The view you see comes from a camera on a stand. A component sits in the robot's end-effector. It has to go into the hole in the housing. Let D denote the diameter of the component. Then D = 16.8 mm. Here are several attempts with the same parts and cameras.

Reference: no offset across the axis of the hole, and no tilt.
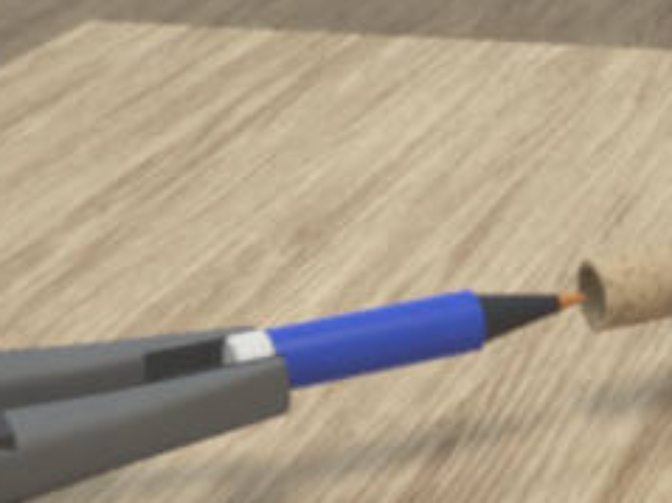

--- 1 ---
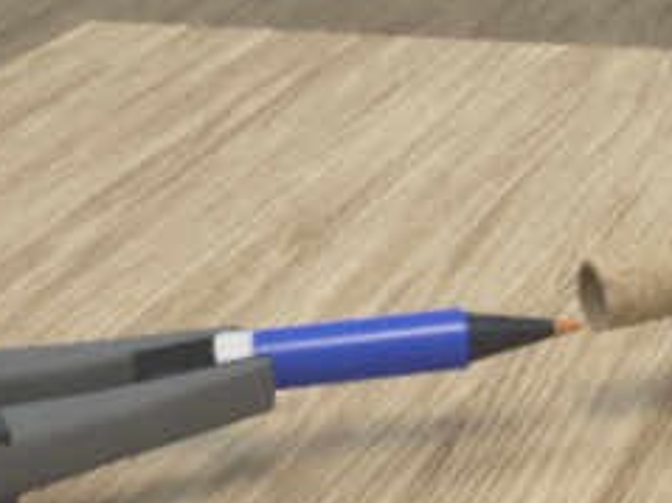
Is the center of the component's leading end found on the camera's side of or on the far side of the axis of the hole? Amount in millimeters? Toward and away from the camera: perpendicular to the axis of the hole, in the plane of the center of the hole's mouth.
Far side, 3 mm
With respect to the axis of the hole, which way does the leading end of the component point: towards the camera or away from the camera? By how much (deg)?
Towards, 15°
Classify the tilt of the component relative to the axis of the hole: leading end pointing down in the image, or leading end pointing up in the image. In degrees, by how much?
Down, 5°

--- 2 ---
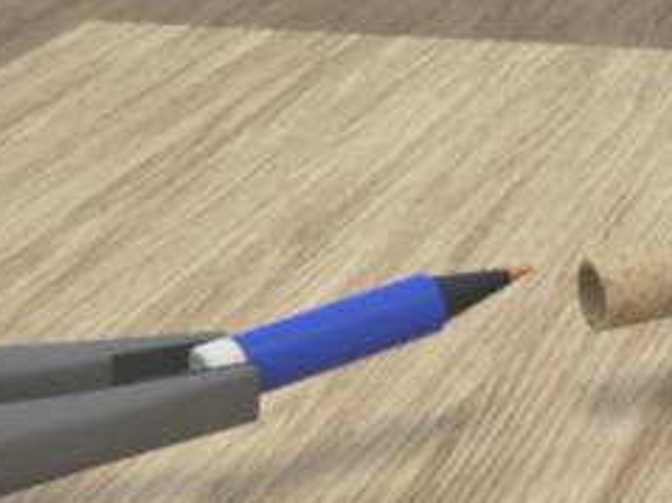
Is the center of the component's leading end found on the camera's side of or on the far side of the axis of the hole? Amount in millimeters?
Far side, 9 mm
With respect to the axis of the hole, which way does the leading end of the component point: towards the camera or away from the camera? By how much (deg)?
Away, 7°
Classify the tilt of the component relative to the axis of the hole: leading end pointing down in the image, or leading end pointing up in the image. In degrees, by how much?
Up, 7°

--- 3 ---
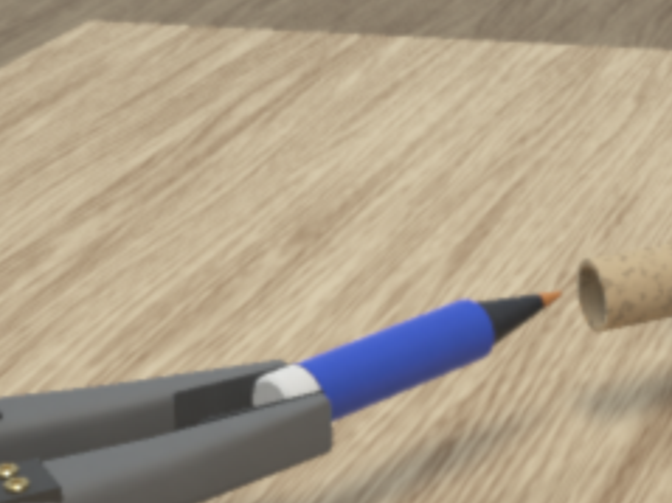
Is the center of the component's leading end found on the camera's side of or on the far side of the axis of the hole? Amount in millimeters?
Far side, 4 mm
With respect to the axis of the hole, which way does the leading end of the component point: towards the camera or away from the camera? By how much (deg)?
Away, 19°
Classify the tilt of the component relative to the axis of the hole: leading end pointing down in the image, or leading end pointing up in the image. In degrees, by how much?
Up, 8°

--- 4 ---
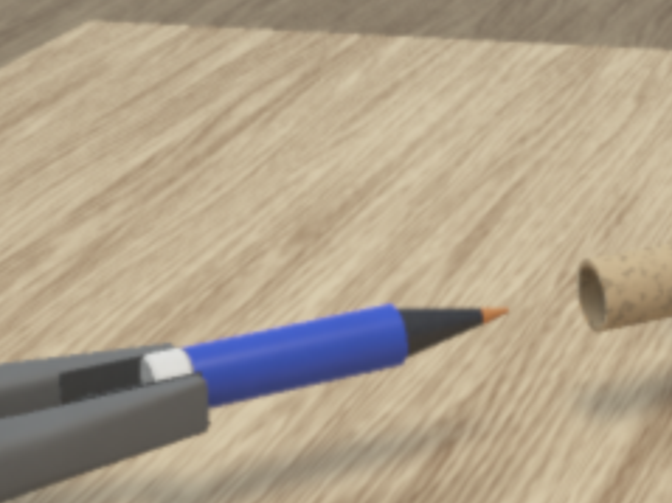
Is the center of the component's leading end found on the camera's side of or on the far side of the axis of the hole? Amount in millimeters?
Far side, 5 mm
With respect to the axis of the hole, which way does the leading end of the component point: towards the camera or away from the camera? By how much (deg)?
Away, 2°
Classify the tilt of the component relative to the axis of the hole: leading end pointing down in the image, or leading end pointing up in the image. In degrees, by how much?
Up, 1°
